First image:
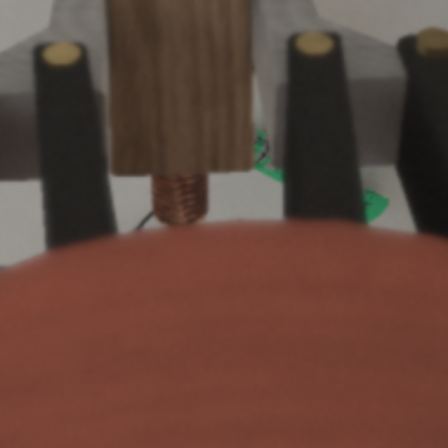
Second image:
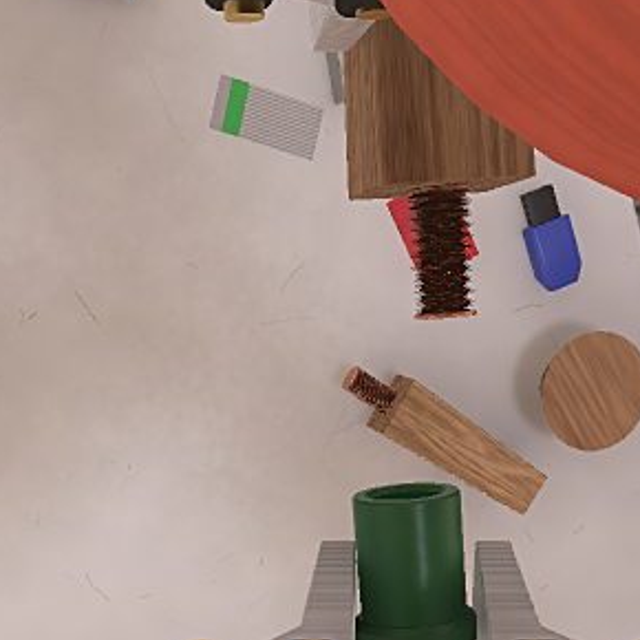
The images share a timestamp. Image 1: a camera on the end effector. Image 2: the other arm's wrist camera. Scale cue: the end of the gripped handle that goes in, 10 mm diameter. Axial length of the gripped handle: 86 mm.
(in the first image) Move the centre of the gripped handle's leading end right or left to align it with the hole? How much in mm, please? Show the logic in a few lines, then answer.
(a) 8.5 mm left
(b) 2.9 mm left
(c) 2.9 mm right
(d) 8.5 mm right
Leading end at x=180, y=210, hole at x=135, y=320
Gap along the axis ≈ 25.7 mm
Pushed straight in, it lands at x=181, y=311
Its miss has a component of 46.3 px right
Scale that way ≈ 5.43 px/mm
Offset = 46.3 / 5.43 = 8.5 mm
Answer: a
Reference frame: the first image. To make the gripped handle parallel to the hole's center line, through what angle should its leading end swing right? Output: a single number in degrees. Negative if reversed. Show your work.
Leading end at x=180, y=210
30 mm back along its center line: x=177, y=71
If it were straight, that would be at x=177, y=71
The difference has a component of 0.0 px right
At about 6.33 px/mm, that's 0.0 / 6.33 = 0.0 mm
Its rear end leans asin(0.0 / 30) = 0° that way
Answer: 0
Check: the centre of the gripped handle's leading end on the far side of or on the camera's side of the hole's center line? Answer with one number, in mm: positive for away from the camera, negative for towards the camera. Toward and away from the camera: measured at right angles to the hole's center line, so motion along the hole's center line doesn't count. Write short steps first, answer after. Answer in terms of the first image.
The first image: leading end at x=180, y=210, hole at x=135, y=320
The second image: leading end at x=445, y=317, hole at x=405, y=492
Let g be the gap along the axis, d the offset away from the first image's camera, and s the offset to the right in the first image
s ≈ 8.5 mm
In the first image it looks 17.8 mm out along the axis: 0.65 g + 0.76 d - 0.02 s = 17.8
In the second image it looks 25.9 mm out along the axis: 0.98 g + 0.17 d + 0.04 s = 25.9
Solving: g = 25.8 mm, d = 1.6 mm
Answer: +1.6
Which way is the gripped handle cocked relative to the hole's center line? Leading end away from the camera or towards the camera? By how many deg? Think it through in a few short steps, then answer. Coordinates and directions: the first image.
If it were straight, the gripped handle would be seen about 46° from end-on
It's seen about 46° from end-on
Its rear end leans 46 - 46 = 0°
Answer: 0 deg
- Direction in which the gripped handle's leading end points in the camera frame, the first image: [0.03, 0.83, 0.55]
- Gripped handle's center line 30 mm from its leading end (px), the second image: x=433, y=103
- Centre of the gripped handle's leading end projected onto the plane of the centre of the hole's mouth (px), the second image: x=455, y=484
